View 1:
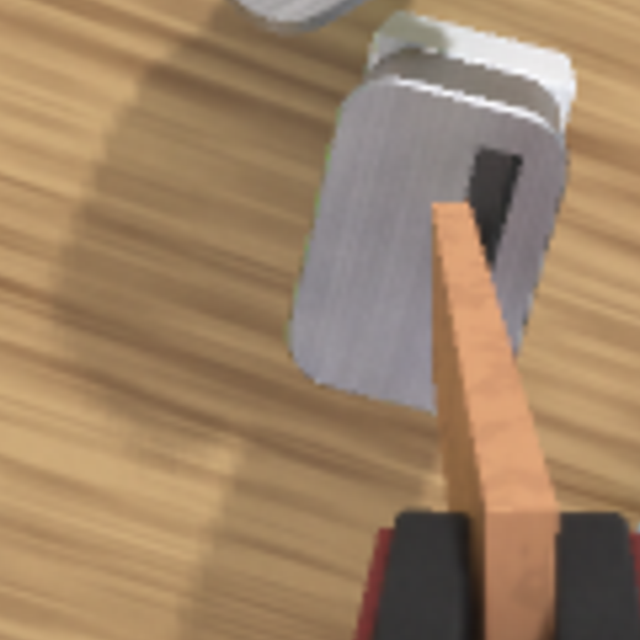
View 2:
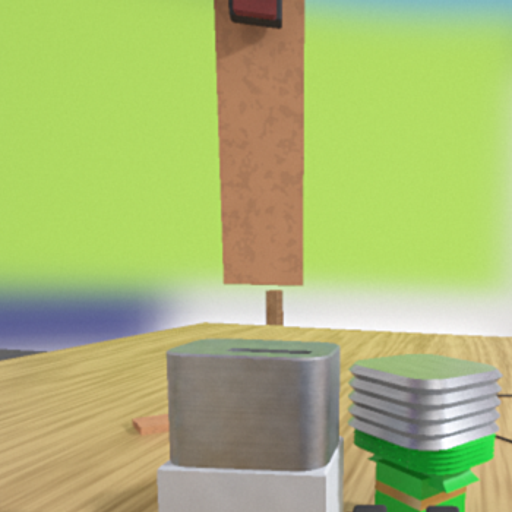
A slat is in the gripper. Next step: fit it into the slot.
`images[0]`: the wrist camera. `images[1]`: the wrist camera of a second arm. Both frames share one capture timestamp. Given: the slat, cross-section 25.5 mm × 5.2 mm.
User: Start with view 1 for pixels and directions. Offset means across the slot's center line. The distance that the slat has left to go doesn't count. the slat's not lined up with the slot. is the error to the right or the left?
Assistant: to the left

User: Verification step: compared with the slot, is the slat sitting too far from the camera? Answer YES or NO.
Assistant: YES

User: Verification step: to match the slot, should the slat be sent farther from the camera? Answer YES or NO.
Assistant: NO

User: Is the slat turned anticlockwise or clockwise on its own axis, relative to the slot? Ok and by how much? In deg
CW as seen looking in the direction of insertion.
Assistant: Anticlockwise, 14°

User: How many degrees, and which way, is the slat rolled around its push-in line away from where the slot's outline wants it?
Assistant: 14° counterclockwise.
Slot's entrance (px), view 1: (479, 232)
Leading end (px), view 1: (449, 286)
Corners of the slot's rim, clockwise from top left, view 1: (478, 145), (523, 157), (480, 315), (436, 304)
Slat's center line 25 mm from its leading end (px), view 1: (461, 351)
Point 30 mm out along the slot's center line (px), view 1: (471, 292)
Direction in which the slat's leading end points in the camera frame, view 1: [-0.13, -0.22, 0.97]
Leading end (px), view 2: (264, 284)
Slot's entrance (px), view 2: (269, 351)
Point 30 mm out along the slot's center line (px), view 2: (269, 260)
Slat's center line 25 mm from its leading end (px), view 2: (263, 207)
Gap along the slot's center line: 22.2 mm
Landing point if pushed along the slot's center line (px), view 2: (264, 349)
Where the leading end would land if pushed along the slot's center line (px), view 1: (457, 242)
